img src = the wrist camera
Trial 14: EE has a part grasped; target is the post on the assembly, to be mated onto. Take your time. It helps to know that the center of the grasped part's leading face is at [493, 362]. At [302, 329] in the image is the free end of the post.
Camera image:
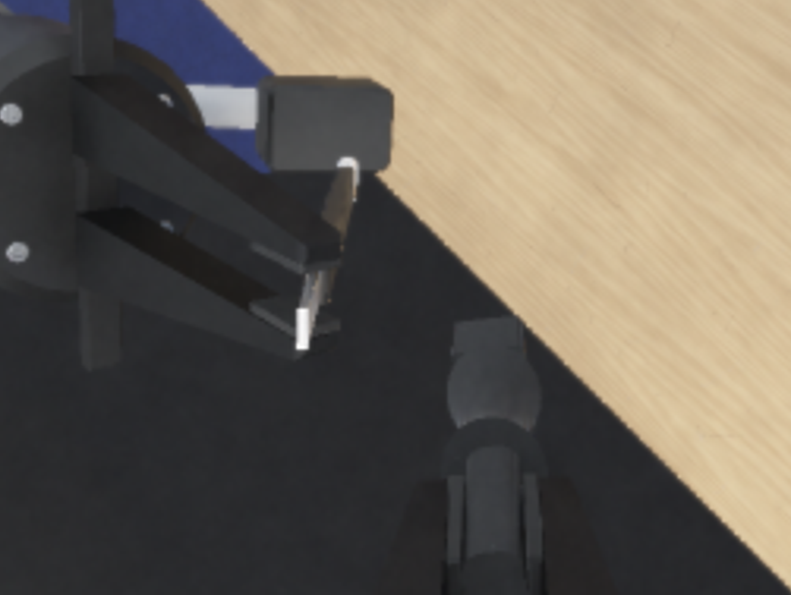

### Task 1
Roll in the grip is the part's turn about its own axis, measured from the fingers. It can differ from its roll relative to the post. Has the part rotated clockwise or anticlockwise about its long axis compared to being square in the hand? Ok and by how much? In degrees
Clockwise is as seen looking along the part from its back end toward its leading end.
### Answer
anticlockwise, 6.0°
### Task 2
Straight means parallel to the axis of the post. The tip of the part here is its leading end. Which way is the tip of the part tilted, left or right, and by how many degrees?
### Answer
Right, 3.5 degrees
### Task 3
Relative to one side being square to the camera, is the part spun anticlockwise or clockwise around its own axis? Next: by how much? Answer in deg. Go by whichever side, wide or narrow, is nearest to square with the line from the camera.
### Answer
anticlockwise, 7.1°
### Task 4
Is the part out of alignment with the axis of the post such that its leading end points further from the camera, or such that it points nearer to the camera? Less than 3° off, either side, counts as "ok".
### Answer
nearer
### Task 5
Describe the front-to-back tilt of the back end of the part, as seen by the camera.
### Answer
Leaning away from the camera
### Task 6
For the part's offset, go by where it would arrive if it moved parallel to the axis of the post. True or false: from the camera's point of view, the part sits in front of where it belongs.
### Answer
False
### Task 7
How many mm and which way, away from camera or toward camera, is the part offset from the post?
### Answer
4.2 mm away from the camera.
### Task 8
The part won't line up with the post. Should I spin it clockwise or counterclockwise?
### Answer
Spin it 12.2° clockwise.
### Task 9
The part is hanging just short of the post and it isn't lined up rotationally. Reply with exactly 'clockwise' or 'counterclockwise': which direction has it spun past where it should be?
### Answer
counterclockwise
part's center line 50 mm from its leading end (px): [495, 554]
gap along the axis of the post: 1.0 mm
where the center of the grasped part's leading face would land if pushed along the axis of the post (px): [493, 360]
